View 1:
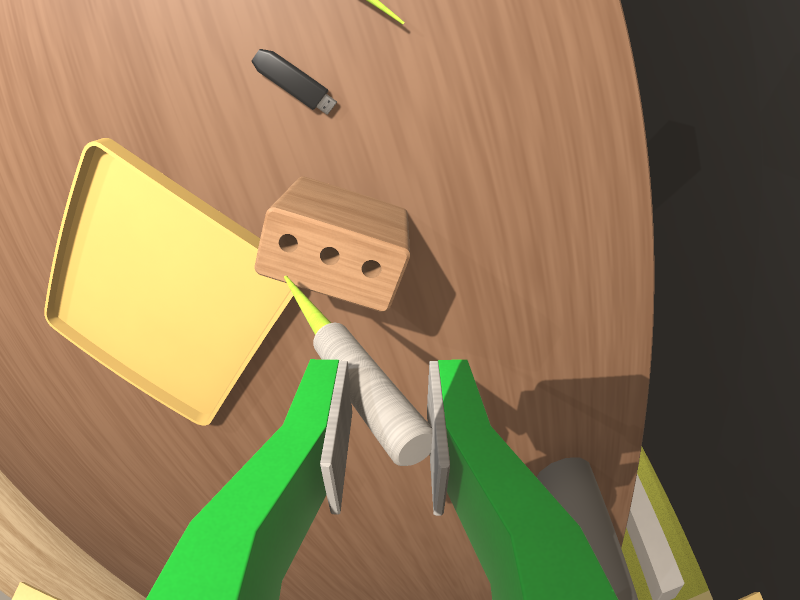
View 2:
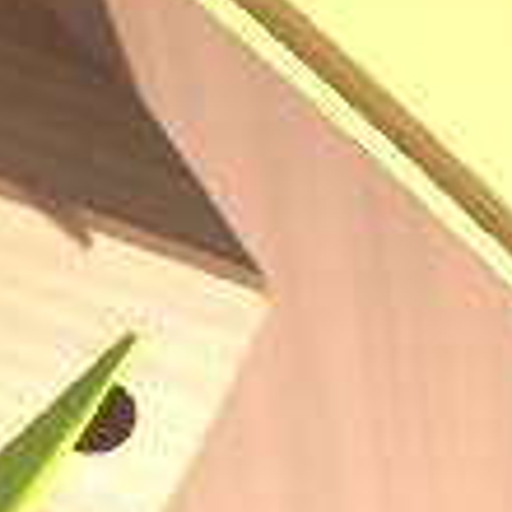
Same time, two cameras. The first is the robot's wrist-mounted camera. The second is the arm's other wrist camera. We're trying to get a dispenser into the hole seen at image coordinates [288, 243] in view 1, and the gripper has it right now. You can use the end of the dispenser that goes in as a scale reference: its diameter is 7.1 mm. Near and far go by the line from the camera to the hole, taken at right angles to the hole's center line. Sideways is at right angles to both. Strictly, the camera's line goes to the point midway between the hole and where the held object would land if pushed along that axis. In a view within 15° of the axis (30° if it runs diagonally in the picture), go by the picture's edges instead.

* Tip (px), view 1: (285, 277)
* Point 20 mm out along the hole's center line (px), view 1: (275, 263)
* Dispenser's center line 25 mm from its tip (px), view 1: (305, 304)
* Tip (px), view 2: (131, 339)
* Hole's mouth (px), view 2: (96, 417)
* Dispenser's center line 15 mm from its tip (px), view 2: (77, 404)
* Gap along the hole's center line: 7 mm
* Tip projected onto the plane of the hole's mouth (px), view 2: (114, 306)
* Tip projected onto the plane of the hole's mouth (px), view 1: (289, 269)
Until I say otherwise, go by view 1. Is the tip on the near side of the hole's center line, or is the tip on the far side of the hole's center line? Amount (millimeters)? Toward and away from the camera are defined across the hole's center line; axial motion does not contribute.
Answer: 10 mm to the far side
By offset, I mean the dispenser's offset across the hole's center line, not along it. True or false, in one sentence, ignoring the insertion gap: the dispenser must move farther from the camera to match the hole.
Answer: False, it must not move farther from the camera.
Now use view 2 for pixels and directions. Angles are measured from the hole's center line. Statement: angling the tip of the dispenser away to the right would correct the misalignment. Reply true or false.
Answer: false
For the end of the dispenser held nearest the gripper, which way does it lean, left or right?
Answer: left
